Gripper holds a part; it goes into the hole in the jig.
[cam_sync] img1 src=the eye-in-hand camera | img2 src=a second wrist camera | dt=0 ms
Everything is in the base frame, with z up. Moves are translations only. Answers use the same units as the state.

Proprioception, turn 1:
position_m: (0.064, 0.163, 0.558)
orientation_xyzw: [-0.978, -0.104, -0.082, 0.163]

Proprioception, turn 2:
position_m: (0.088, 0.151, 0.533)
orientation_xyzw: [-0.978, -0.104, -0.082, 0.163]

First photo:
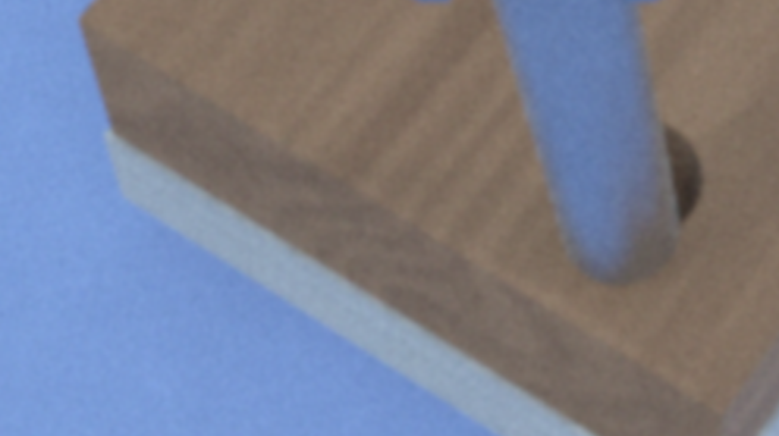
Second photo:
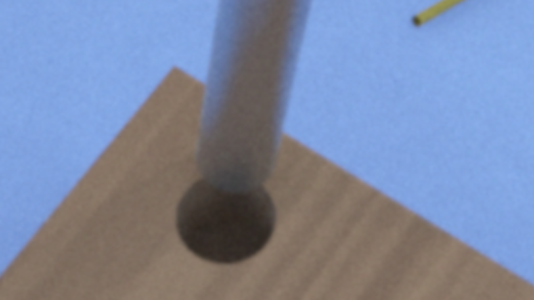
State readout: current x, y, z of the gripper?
(0.088, 0.151, 0.533)

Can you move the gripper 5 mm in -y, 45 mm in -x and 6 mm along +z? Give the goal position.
(0.043, 0.146, 0.539)

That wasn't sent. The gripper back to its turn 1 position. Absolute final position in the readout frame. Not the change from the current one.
(0.064, 0.163, 0.558)
